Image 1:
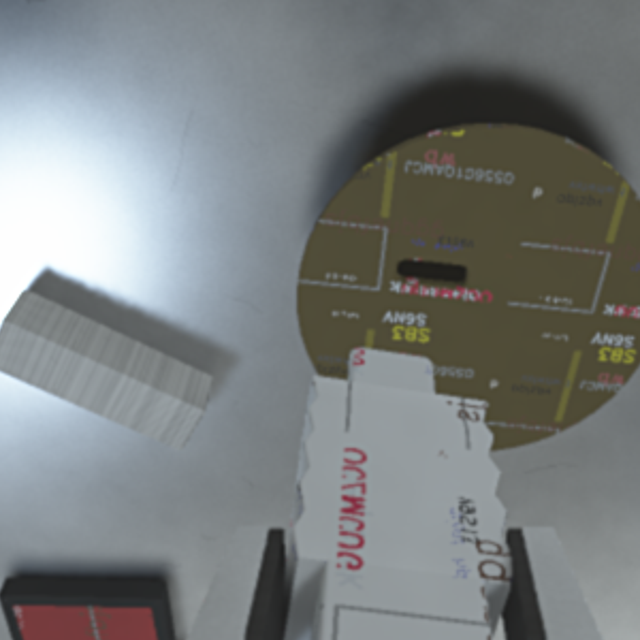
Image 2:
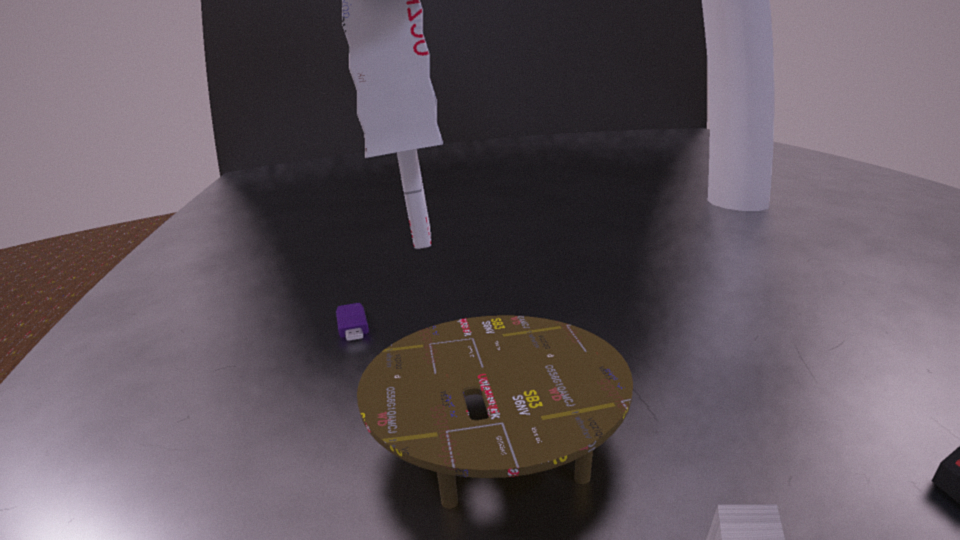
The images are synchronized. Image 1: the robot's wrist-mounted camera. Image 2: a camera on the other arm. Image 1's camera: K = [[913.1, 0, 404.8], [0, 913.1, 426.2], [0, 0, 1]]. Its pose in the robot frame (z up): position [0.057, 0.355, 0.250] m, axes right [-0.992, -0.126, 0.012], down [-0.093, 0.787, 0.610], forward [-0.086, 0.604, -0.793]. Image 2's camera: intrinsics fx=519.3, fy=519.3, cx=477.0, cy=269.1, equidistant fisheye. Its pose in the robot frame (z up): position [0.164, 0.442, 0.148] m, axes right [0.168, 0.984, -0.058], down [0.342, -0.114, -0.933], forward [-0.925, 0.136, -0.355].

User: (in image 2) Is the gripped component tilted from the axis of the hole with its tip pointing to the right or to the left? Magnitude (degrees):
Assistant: 5° right
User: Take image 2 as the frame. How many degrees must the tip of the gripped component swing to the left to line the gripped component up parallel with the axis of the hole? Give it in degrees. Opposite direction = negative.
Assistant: 5
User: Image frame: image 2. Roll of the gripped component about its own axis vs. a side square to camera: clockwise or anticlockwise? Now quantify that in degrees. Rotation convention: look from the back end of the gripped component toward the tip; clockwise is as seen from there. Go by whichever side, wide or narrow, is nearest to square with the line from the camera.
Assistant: 3° clockwise
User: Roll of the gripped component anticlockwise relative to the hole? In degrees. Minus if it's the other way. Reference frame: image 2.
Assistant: -4
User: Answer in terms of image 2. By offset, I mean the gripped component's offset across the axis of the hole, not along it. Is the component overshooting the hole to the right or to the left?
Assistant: left
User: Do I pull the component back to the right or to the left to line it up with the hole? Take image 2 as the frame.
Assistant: right
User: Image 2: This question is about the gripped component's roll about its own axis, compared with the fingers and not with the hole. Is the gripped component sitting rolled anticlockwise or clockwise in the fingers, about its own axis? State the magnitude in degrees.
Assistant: 10° clockwise
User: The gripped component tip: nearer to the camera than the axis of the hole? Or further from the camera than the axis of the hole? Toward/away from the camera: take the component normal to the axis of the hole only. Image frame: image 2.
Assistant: Nearer
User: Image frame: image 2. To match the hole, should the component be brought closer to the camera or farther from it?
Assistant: Farther
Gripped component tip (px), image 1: (390, 361)
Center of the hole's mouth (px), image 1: (431, 274)
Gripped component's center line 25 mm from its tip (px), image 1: (391, 437)
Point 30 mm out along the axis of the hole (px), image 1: (436, 341)
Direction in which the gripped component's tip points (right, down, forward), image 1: [-0.02, -0.54, 0.84]
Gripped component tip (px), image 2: (422, 238)
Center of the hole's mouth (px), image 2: (476, 402)
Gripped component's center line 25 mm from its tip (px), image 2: (404, 134)
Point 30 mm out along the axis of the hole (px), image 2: (469, 314)
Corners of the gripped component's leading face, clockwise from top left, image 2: (415, 231), (429, 228), (431, 246), (414, 249)
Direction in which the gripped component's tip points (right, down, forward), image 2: [0.14, 0.92, 0.37]
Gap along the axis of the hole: 57 mm
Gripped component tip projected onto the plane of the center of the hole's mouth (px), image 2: (443, 429)
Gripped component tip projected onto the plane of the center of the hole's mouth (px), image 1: (390, 225)
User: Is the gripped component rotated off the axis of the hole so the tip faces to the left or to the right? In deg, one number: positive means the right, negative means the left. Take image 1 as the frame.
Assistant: -1
